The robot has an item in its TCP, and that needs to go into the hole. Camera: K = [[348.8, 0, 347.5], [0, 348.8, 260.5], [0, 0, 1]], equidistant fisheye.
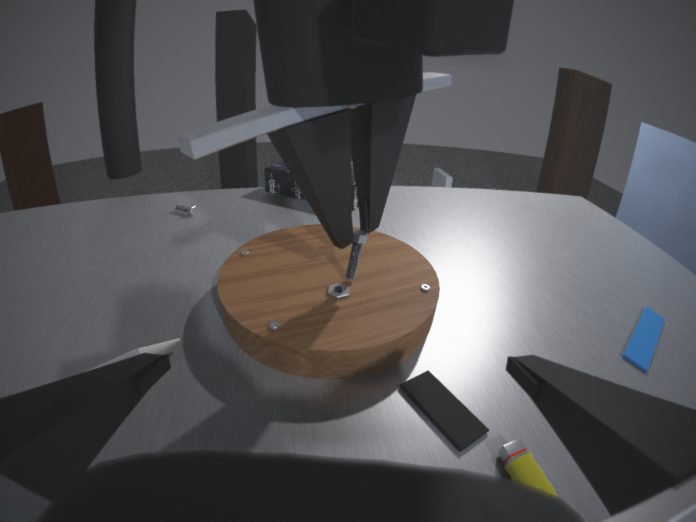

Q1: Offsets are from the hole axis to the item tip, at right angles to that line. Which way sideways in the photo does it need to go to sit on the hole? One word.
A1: left
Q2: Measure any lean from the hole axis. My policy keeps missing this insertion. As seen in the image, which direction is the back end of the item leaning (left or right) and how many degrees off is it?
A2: Right, 8 degrees
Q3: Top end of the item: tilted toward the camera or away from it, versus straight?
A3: Away
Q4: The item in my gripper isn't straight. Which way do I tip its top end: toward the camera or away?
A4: Toward the camera.
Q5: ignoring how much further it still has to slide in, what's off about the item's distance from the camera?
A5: it's too far
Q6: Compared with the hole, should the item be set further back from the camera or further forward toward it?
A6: Further forward
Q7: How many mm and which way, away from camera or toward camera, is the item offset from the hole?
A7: 10 mm away from the camera.
